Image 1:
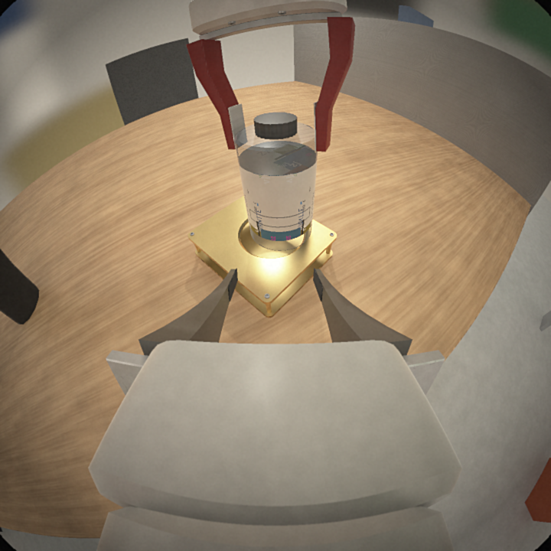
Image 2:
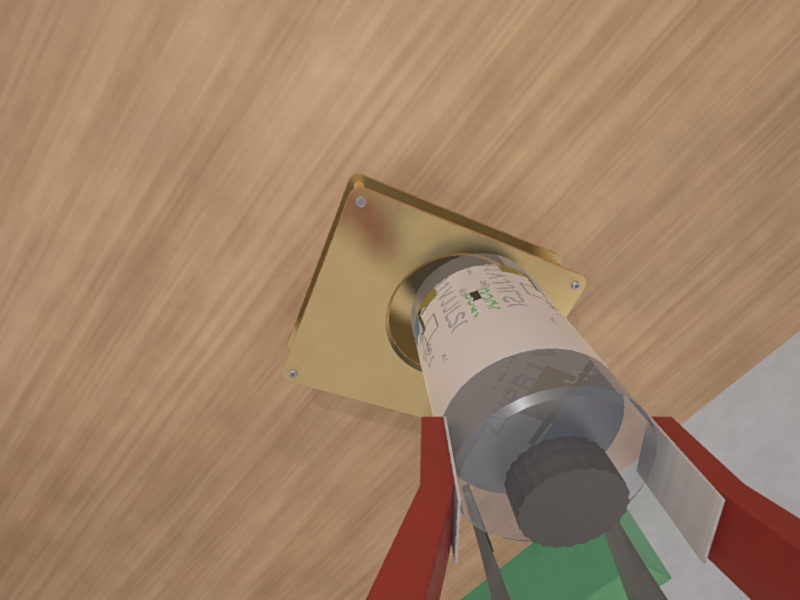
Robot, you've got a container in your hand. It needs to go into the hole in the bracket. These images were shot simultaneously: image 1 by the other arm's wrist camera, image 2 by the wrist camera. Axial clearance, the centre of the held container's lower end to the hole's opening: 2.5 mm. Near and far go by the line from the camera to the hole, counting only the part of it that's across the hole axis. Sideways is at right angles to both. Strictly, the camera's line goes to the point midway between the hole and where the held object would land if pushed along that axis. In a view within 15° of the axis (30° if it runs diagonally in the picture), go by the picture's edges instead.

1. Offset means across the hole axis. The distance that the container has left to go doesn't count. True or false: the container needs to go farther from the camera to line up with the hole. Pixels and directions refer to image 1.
False
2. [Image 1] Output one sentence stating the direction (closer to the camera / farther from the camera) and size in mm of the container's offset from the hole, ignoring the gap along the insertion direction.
The container is 1.5 mm farther from the camera.
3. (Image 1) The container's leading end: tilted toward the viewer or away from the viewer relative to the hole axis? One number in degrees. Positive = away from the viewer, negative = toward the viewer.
0
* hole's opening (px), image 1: (271, 232)
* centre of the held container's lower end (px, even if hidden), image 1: (281, 228)
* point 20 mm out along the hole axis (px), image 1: (270, 217)
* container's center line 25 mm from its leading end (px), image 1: (280, 210)
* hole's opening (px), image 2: (455, 318)
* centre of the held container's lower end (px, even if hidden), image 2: (473, 311)
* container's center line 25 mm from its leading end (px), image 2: (486, 338)
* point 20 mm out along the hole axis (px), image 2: (464, 339)
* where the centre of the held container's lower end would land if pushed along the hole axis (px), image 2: (472, 309)
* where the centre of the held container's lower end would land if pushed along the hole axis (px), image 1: (281, 230)
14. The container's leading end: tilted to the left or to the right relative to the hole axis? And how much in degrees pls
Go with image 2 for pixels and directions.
1° right
